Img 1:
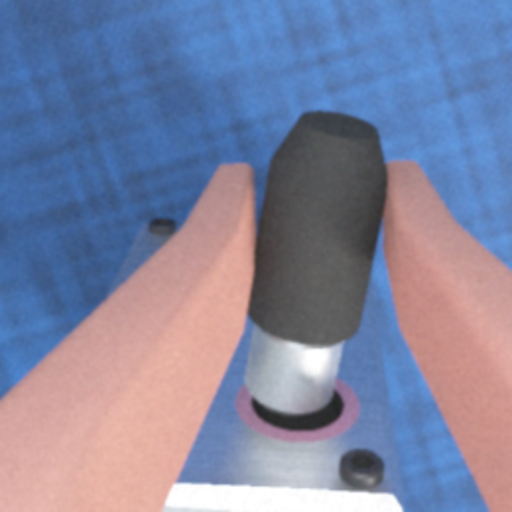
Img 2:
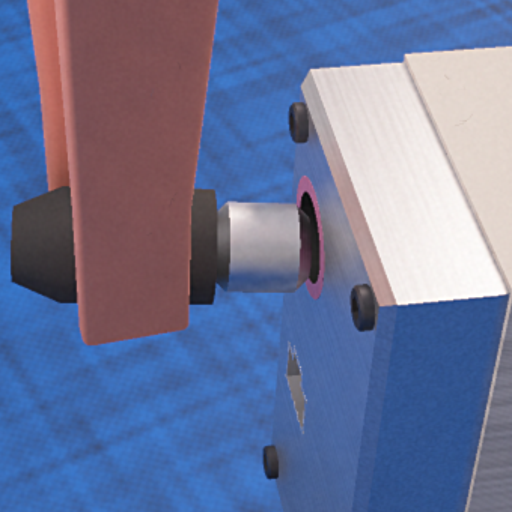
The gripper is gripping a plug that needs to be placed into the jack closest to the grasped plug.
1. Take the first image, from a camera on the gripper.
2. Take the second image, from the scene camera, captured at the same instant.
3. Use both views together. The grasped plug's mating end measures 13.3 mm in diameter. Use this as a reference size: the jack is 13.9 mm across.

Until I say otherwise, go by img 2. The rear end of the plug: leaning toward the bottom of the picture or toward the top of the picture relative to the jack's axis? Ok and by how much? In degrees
Up, 6°

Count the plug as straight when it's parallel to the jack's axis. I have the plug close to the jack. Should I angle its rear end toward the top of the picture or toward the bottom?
Bottom

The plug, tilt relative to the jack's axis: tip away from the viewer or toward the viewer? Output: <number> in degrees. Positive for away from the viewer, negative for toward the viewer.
-4

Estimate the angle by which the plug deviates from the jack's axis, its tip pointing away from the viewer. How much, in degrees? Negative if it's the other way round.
-4

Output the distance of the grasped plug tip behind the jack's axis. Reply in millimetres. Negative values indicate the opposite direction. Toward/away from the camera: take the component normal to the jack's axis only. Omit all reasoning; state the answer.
-0.9

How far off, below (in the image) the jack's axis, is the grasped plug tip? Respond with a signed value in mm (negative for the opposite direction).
1.5

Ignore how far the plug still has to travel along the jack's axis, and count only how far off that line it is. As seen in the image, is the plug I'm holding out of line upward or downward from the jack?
downward

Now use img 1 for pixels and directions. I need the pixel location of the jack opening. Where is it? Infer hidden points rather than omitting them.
(297, 402)

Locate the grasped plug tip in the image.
(286, 395)

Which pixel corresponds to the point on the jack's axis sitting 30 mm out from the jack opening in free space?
(309, 212)

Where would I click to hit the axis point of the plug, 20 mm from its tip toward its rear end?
(309, 274)

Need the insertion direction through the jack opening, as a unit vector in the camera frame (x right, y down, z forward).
[-0.06, 0.98, 0.18]

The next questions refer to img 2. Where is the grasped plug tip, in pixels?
(307, 248)

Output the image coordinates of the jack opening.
(309, 237)

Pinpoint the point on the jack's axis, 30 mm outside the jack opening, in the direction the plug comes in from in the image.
(108, 256)

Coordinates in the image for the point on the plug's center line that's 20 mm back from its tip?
(172, 246)

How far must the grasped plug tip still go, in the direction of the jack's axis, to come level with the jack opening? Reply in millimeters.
0.7 mm

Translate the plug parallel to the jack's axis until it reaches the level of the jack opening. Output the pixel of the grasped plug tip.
(312, 247)

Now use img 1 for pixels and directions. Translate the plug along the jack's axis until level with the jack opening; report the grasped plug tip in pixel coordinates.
(286, 400)

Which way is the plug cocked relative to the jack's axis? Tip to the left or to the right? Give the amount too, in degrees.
Left, 7°
